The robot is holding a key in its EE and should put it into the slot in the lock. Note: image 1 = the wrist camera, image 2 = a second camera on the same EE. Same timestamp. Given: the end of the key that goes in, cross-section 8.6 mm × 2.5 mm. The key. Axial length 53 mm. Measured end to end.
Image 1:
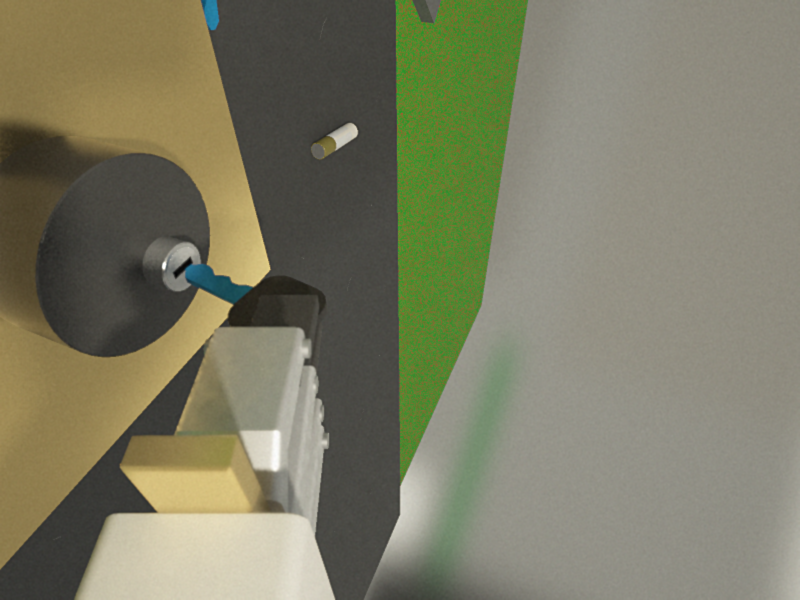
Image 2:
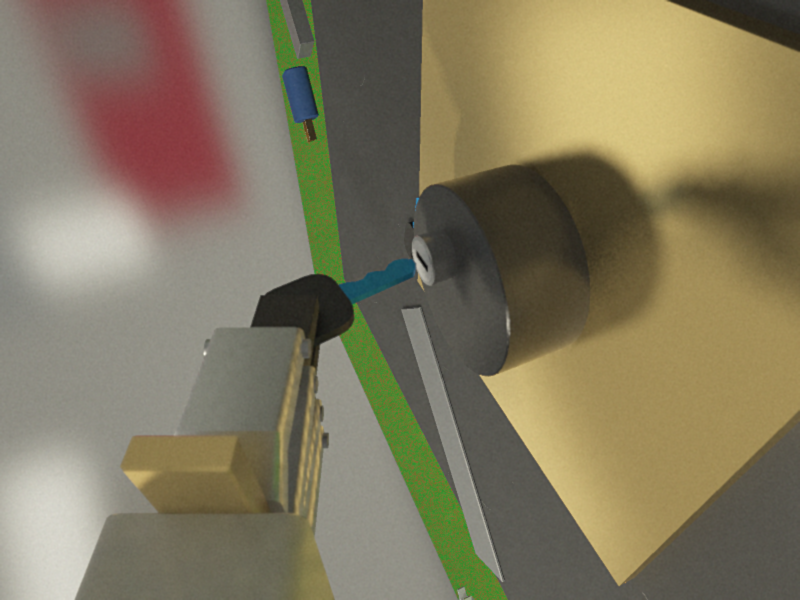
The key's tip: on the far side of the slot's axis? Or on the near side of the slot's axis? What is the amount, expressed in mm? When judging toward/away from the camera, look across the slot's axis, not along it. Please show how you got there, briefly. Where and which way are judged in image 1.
Image 1: tip at [189, 269], slot at [182, 267]
Image 2: tip at [414, 263], slot at [422, 261]
Let g be the gap along the axis, d the offset away from image 1's camera, and s the offset downward in image 1
s ≈ -0.1 mm
In image 1 it looks 2.2 mm out along the axis: 0.77 g + 0.64 d = 2.2
In image 2 it looks 0.1 mm across the axis (down is positive): -0.99 d + 0.12 s = 0.1
Solving: g = 3.0 mm, d = -0.1 mm
Final answer: 0.1 mm to the near side
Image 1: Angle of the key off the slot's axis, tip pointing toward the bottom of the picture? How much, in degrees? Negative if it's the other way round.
-6
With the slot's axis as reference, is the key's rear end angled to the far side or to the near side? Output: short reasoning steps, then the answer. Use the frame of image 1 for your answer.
If it were straight, the key would be seen about 51° from end-on
It's seen about 46° from end-on
Its rear end leans 51 - 46 = 5° to the near side, so its tip points to the far side
Final answer: Near side
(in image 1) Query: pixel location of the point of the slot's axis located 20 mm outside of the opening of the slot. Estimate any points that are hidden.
[230, 283]
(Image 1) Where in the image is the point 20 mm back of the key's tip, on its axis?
[231, 289]
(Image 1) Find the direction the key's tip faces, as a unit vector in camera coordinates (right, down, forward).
[-0.85, -0.35, 0.38]
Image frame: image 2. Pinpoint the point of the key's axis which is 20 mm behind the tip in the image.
[362, 286]
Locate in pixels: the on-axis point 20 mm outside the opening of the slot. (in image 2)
[367, 277]
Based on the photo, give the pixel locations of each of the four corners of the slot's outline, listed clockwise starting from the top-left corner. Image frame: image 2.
[416, 249], [428, 266], [427, 273], [416, 256]
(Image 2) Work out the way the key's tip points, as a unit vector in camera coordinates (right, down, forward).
[0.85, -0.39, 0.34]
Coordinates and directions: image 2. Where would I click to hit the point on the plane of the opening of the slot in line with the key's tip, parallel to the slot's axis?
[422, 261]
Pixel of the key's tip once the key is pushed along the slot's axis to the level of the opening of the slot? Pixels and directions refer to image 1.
[182, 267]
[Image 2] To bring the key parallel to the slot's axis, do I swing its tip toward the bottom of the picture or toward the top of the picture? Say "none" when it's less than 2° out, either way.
Down
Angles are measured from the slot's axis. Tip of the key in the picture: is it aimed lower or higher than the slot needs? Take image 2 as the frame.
higher
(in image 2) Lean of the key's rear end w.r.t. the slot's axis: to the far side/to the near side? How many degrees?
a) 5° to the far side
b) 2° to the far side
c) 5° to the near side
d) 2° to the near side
c
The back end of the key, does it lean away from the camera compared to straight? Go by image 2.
No
